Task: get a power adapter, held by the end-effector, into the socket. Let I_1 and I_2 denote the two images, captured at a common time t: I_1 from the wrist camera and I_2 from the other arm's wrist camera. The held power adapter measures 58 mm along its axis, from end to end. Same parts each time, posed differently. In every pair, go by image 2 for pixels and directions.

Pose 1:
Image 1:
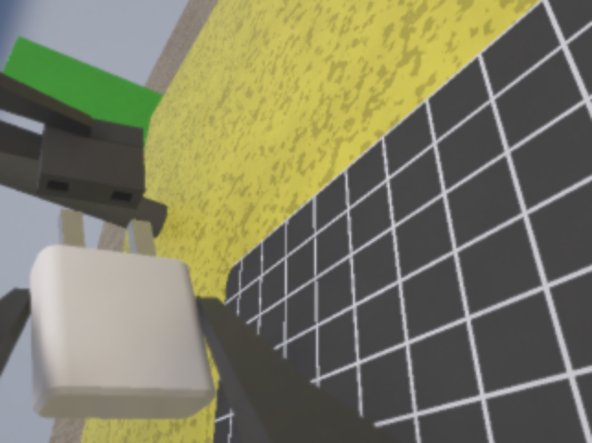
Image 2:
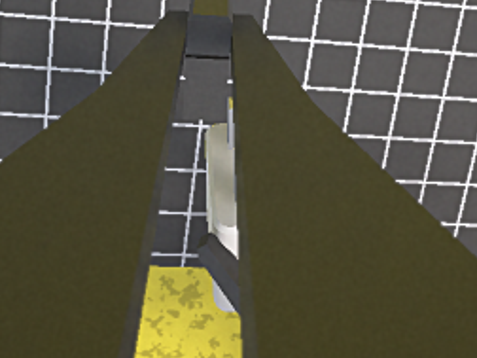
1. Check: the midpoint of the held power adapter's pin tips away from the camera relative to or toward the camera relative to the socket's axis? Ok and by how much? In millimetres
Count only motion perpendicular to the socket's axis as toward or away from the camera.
away, 2.9 mm

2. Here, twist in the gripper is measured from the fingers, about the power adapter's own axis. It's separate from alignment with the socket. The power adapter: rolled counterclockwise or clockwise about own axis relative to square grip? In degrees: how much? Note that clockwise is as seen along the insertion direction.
clockwise, 19°

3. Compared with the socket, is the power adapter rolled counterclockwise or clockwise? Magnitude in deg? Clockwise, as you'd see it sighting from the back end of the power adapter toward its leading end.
clockwise, 6°
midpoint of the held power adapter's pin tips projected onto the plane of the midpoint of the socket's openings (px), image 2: (242, 77)
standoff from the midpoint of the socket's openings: 18.1 mm

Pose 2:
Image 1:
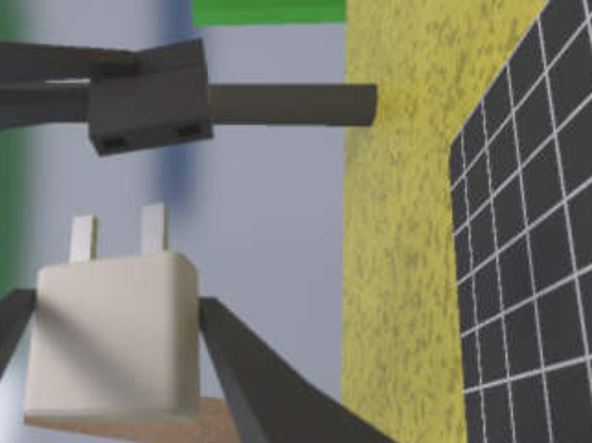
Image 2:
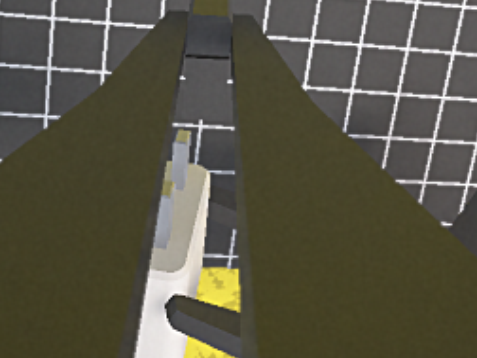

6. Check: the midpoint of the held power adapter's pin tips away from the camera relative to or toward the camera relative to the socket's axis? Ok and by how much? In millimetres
toward, 11.4 mm

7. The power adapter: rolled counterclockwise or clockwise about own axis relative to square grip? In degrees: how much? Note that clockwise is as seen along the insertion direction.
counterclockwise, 24°

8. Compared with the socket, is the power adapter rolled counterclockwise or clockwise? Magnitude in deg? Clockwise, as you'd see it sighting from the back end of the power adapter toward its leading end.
counterclockwise, 8°
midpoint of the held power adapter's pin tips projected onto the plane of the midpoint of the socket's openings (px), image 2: (176, 104)
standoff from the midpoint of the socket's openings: 18.8 mm

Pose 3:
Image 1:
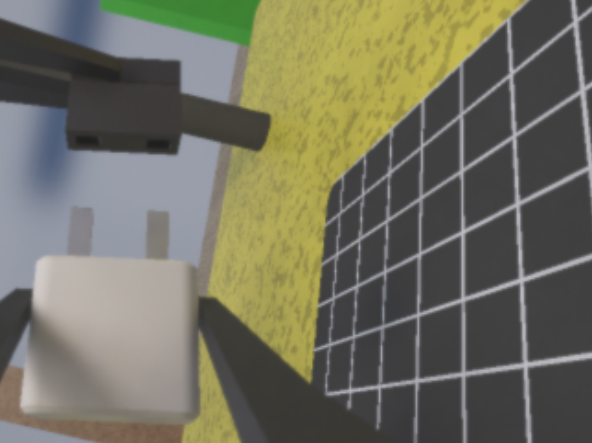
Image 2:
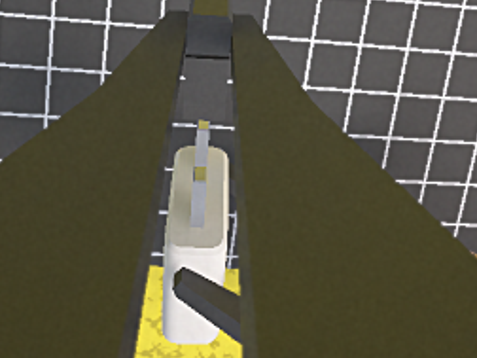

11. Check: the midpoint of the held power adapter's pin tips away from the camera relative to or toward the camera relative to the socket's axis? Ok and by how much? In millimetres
0.0 mm

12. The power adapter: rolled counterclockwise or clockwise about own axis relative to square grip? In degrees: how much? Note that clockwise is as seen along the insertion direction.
0°

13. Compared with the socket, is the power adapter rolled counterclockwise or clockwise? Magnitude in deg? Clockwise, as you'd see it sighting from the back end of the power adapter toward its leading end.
0°
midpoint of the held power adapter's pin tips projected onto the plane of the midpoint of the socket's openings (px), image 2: (206, 81)
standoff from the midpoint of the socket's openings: 23.9 mm
